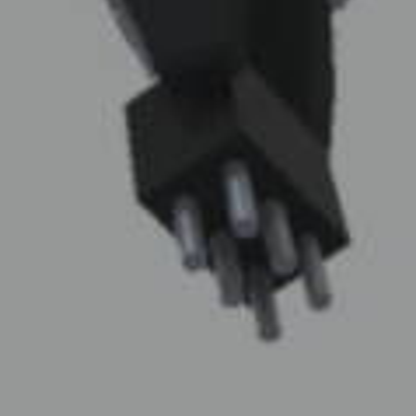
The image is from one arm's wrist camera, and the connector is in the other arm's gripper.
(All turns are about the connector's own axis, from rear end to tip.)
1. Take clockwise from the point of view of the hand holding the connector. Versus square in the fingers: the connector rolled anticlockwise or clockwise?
clockwise
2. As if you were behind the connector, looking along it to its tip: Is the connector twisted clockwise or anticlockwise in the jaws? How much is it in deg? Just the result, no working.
clockwise, 17°
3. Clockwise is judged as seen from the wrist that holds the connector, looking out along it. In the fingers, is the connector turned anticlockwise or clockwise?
clockwise
